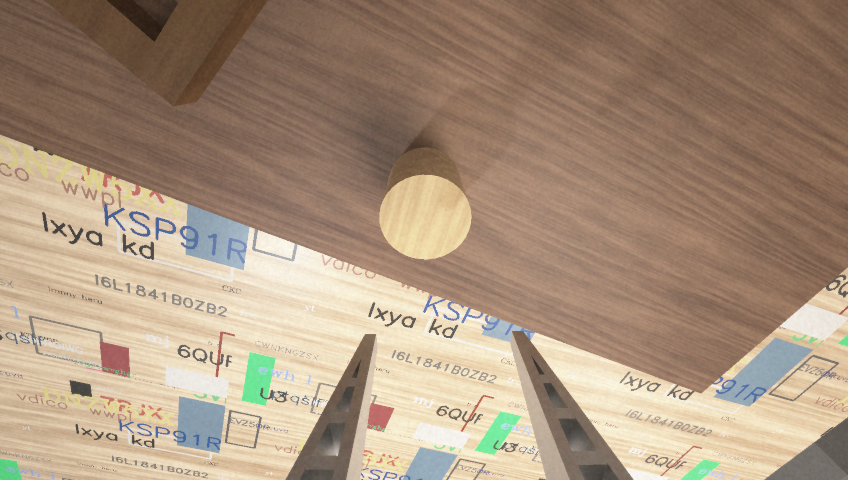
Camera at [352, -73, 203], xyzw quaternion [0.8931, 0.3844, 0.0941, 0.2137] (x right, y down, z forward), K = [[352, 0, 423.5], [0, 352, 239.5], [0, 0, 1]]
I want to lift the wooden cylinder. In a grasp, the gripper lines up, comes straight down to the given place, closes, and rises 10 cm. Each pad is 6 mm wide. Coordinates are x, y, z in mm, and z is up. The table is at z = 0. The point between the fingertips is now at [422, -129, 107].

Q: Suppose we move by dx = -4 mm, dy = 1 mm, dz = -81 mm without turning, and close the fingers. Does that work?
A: No

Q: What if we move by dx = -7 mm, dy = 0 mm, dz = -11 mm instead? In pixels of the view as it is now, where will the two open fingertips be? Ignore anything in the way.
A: [367, 309] and [493, 307]

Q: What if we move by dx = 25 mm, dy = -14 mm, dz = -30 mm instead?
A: [402, 339] and [504, 337]

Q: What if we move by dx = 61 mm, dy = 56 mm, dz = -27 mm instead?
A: [574, 306] and [685, 304]

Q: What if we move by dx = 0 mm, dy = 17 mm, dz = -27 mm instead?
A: [412, 272] and [529, 269]
